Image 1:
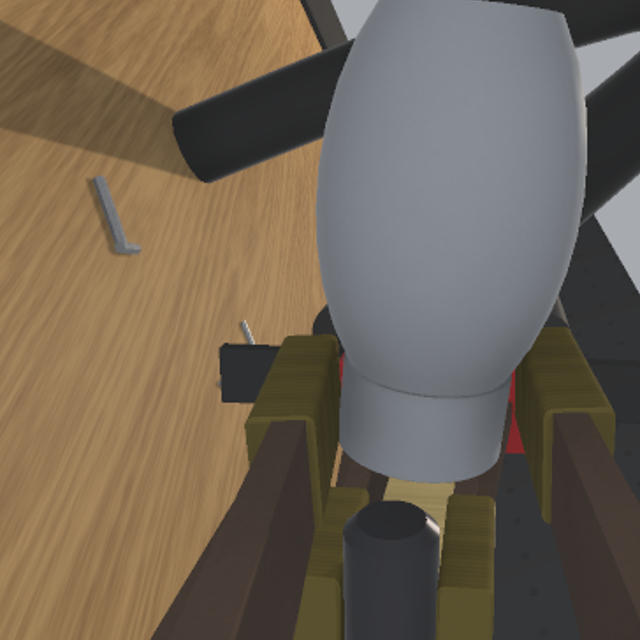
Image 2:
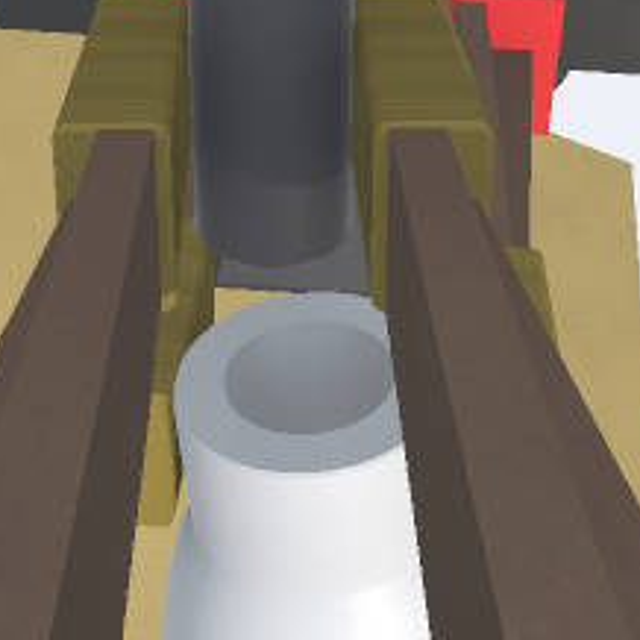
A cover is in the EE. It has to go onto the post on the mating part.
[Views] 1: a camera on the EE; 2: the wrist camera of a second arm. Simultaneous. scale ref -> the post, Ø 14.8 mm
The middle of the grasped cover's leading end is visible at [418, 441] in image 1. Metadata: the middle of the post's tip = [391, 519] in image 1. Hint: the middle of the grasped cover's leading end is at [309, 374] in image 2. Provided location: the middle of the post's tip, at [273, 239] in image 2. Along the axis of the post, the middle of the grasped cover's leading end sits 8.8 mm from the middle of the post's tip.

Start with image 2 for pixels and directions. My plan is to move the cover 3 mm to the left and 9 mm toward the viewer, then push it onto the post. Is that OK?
No. That move goes the wrong way. Tilt the cover's tail end 6° to the left, pivoting on its leading end. Shift the cover 3 mm to the left and 9 mm away from the viewer. Then guide it straight on.
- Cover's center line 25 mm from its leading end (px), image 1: [436, 291]
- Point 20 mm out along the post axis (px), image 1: [391, 398]
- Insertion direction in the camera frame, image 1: [-0.01, 0.95, 0.32]
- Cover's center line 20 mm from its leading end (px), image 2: [329, 539]
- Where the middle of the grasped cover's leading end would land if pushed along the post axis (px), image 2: [308, 294]
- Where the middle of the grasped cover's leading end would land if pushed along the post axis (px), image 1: [417, 489]
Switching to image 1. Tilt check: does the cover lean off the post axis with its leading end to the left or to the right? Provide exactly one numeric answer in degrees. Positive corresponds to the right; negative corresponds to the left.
-6
